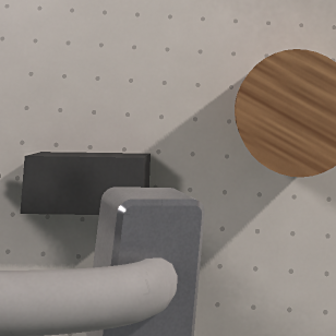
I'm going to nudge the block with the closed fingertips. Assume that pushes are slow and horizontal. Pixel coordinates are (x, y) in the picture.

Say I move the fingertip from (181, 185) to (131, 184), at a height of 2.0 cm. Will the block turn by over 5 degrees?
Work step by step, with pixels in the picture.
In the picture, it goes mostly left.
The center of mass is at (88, 182). Projected to the push's height, it's at (84, 184).
The push's line passes through the center of mass.
Pushing left, through the center of mass, slides it with almost no turn.
Answer: No
